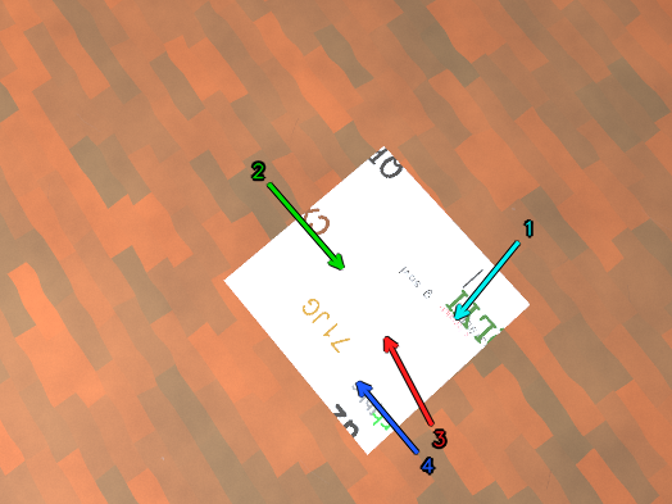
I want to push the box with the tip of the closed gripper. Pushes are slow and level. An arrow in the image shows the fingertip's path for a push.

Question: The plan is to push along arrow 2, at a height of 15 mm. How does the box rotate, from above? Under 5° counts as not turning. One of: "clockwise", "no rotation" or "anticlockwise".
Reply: no rotation
